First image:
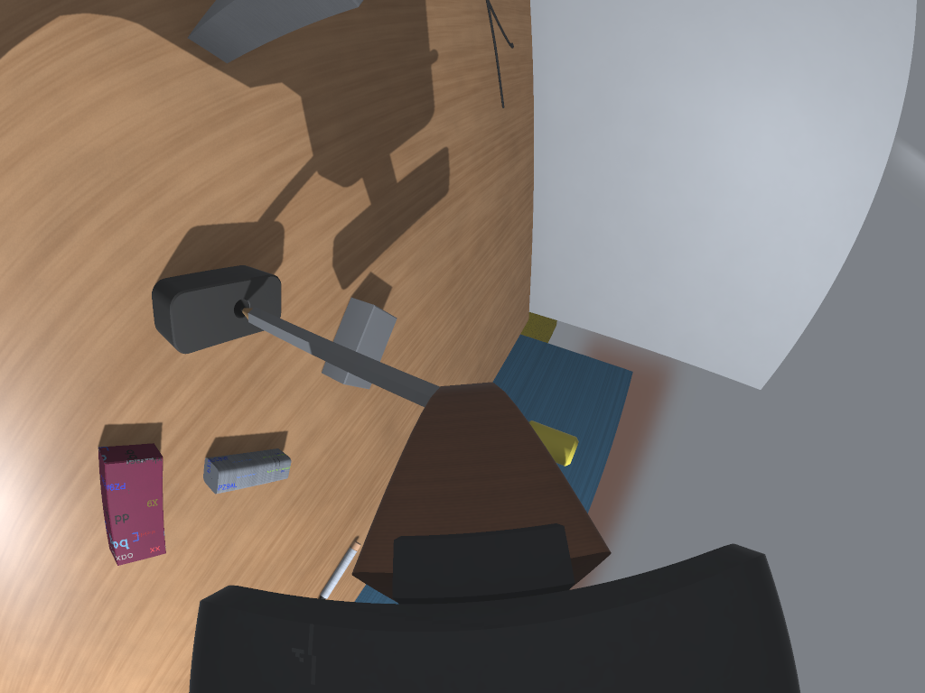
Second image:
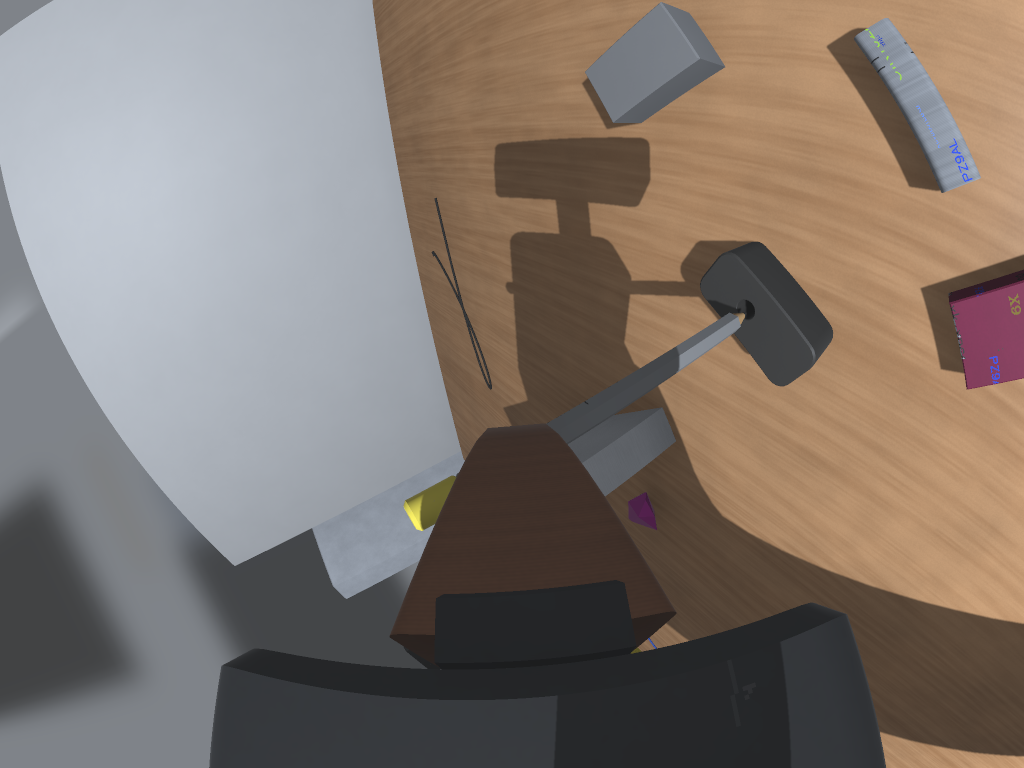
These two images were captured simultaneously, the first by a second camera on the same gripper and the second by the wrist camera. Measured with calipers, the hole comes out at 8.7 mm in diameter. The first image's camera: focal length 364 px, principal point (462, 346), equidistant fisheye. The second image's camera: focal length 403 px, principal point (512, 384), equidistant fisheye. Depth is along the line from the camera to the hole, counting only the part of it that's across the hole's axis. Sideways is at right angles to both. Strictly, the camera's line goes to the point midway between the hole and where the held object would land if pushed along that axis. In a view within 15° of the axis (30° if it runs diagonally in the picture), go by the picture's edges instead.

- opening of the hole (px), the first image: (242, 308)
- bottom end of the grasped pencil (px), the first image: (241, 309)
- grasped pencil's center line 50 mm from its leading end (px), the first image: (308, 341)
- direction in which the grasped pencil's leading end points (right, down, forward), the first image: [-0.88, -0.30, 0.38]
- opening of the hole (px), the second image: (745, 309)
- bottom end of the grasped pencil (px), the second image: (745, 313)
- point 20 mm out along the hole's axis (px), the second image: (723, 324)
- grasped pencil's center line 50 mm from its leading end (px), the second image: (679, 357)
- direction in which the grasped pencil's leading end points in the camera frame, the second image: [0.82, -0.41, 0.40]
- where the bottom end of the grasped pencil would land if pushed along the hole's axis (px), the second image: (747, 312)
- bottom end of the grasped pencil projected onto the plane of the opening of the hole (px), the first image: (239, 308)
